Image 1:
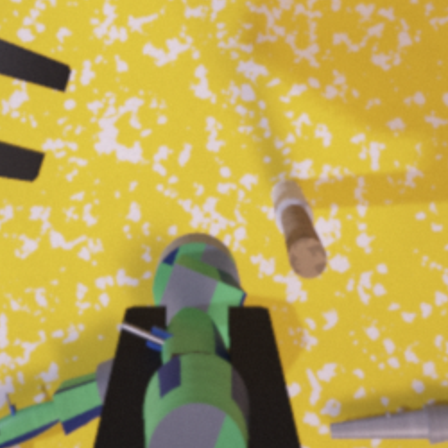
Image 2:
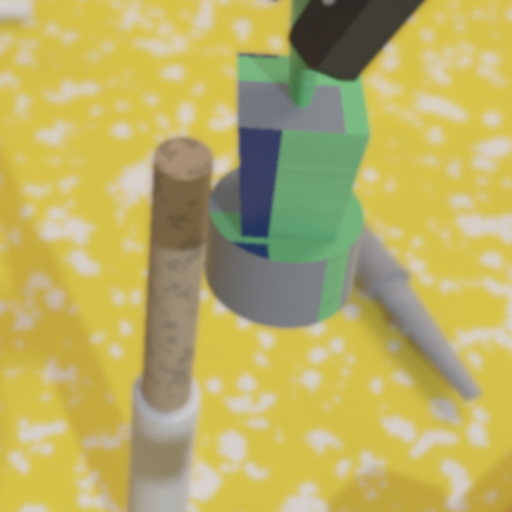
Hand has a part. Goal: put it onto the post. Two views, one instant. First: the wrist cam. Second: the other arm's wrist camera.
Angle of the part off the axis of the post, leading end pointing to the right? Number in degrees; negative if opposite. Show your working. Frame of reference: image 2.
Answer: Leading end at (277, 274)
20 mm back along its center line: (294, 139)
If it were straight, that would be at (297, 151)
The difference has a component of 4.0 px to the left
At about 9.64 px/mm, that's 4.0 / 9.64 = 0.4 mm
Its back end leans asin(0.4 / 20) = 1° that way, so its leading end points to the right
Answer: 1
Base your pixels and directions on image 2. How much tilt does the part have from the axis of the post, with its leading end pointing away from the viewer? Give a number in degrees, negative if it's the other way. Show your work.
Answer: Leading end at (277, 274)
20 mm back along its center line: (294, 139)
If it were straight, that would be at (297, 151)
The difference has a component of 12.3 px away from the viewer
At about 6.54 px/mm, that's 12.3 / 6.54 = 1.9 mm
Its back end leans asin(1.9 / 20) = 5° that way, so its leading end points toward the viewer
Answer: -5
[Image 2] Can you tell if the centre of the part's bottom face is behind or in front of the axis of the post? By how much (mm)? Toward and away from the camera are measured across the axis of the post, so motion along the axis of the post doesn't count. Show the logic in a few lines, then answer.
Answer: Leading end at (277, 274), post at (183, 157)
Gap along the axis ≈ 2.1 mm
Pushed straight on, it lands at (275, 286)
Its miss has a component of 114.9 px toward the viewer
Scale that way ≈ 5.96 px/mm
Offset = 114.9 / 5.96 = 19.3 mm
Answer: In front, 19.3 mm
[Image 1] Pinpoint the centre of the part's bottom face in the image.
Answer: (196, 275)
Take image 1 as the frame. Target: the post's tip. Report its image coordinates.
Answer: (307, 258)
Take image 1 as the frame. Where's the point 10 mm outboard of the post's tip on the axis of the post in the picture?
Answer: (311, 269)
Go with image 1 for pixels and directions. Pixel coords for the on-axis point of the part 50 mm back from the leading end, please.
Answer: (196, 374)
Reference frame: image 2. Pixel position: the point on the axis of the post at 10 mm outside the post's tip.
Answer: (187, 101)
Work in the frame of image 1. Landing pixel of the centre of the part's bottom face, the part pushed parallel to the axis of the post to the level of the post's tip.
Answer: (197, 272)
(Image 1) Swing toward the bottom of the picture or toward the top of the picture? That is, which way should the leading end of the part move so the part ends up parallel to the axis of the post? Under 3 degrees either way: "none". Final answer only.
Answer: none
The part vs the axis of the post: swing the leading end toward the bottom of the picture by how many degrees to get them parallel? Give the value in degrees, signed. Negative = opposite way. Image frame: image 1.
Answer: 1
